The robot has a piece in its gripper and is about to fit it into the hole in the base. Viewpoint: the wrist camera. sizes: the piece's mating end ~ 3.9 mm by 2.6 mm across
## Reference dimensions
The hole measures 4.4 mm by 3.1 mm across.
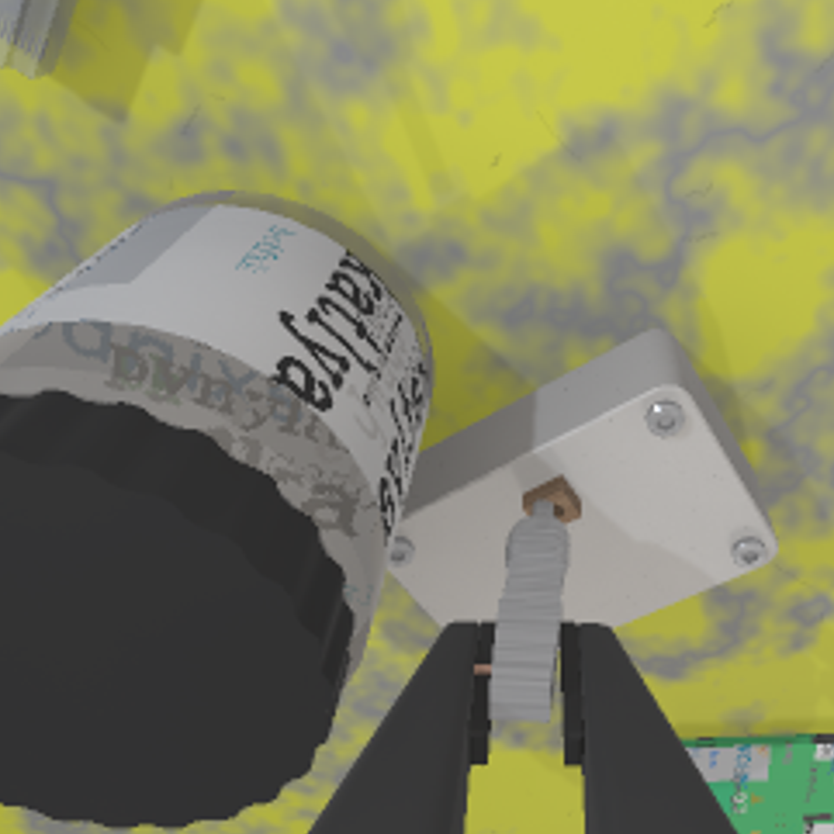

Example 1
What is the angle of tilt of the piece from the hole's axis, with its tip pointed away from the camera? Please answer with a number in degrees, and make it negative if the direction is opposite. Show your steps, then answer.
If it were straight, the piece would be seen about 37° from end-on
It's seen about 22° from end-on
Its tail end leans 37 - 22 = 15° towards the camera, so its tip points away from the camera
Final answer: 15
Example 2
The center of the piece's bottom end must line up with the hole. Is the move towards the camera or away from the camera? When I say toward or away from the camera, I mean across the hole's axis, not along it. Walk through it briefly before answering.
Tip at (543, 507), hole at (552, 513)
Gap along the axis ≈ 1.7 mm
Pushed straight in, it lands at (543, 501)
Its miss has a component of 11.5 px towards the camera
Scale that way ≈ 4.53 px/mm
Offset = 11.5 / 4.53 = 2.5 mm
Final answer: Away
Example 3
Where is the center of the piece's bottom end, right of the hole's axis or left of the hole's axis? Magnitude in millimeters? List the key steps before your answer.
Tip at (543, 507), hole at (552, 513)
Gap along the axis ≈ 1.7 mm
Pushed straight in, it lands at (543, 501)
Its miss has a component of 8.8 px left
Scale that way ≈ 5.66 px/mm
Offset = 8.8 / 5.66 = 1.6 mm
Final answer: Left, 1.6 mm
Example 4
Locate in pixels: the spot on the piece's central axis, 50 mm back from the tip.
(524, 666)
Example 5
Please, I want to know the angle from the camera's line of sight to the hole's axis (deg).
37 degrees
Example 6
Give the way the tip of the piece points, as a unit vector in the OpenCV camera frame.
[0.05, -0.33, 0.94]
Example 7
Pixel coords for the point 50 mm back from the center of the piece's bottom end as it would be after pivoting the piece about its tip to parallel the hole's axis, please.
(534, 746)
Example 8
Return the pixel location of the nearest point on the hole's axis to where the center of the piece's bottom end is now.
(551, 519)
